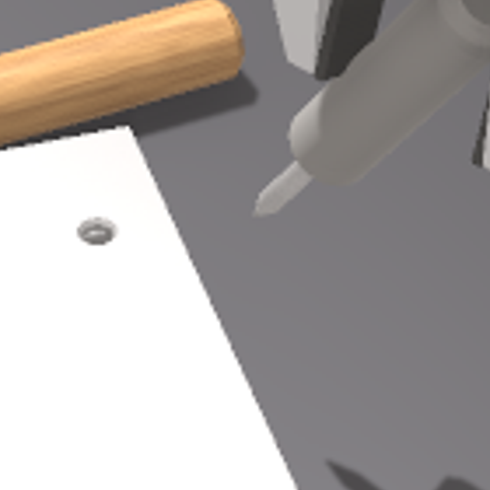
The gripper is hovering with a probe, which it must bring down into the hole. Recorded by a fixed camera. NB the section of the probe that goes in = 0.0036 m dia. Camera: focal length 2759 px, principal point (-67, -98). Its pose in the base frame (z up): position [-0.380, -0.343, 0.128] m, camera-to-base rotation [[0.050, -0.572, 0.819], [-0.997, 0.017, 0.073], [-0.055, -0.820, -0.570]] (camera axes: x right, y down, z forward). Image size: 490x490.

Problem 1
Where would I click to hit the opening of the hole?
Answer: (97, 231)

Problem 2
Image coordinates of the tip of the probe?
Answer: (255, 215)

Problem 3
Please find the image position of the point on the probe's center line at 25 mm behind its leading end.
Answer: (326, 148)

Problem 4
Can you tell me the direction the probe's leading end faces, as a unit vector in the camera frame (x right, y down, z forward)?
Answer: [-0.31, 0.47, 0.83]

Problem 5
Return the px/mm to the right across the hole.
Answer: 6.3

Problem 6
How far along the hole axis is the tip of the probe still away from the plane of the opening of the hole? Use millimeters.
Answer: 19 mm

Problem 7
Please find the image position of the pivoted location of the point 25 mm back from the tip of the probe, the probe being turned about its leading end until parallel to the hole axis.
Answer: (257, 83)

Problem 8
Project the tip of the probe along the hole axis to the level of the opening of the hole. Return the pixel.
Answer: (253, 309)

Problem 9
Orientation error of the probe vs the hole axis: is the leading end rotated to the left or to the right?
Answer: Left

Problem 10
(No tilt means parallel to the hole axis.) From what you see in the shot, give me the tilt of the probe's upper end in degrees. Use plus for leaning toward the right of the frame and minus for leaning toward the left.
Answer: 22.4°

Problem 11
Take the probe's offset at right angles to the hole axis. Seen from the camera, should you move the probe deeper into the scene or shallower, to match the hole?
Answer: Deeper

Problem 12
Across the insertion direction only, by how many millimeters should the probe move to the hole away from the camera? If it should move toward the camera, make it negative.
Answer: +18 mm

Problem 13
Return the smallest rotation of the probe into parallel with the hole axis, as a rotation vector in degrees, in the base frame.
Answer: [-23, 24, 0]

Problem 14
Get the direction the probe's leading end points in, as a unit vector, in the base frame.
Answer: [0.39, 0.37, -0.84]

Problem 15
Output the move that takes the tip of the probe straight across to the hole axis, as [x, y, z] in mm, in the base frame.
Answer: [18.1, 23.8, 0.0]

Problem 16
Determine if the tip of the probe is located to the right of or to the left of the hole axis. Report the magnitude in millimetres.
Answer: 24 mm right

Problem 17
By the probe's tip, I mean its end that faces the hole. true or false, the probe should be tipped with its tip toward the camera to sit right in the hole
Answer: true

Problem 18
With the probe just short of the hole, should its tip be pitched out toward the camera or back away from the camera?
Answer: Out toward the camera
